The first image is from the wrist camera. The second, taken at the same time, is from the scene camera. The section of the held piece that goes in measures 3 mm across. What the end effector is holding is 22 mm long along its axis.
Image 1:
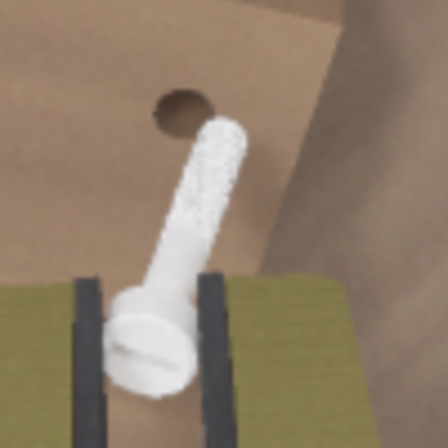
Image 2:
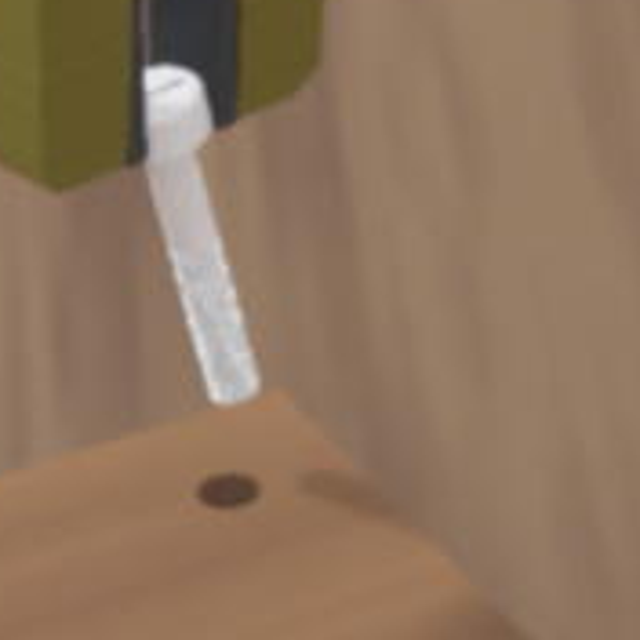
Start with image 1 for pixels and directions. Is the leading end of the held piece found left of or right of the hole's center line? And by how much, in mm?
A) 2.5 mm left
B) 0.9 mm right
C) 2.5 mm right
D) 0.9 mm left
C
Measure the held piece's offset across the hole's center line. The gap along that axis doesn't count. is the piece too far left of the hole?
no
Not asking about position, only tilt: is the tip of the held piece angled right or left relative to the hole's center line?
right
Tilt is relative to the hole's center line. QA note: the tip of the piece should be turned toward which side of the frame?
Left
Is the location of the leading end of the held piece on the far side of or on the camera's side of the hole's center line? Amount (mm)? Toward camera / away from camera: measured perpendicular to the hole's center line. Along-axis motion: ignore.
camera's side, 1.9 mm
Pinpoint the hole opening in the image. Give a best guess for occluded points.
(184, 114)
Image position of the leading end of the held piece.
(223, 138)
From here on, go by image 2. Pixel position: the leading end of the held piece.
(235, 390)
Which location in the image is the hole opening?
(228, 491)
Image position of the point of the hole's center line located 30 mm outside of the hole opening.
(189, 44)
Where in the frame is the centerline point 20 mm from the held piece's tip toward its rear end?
(159, 120)
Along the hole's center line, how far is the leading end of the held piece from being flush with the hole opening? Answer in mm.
5.2 mm
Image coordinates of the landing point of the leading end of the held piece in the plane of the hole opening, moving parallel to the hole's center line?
(241, 463)
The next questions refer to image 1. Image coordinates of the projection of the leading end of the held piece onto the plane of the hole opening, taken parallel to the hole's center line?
(224, 91)
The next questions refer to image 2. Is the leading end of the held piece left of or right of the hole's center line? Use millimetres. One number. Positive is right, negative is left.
+0.9
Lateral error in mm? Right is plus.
0.9 mm
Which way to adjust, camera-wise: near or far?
Near.
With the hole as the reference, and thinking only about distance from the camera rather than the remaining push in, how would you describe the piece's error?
Further from the camera than the target
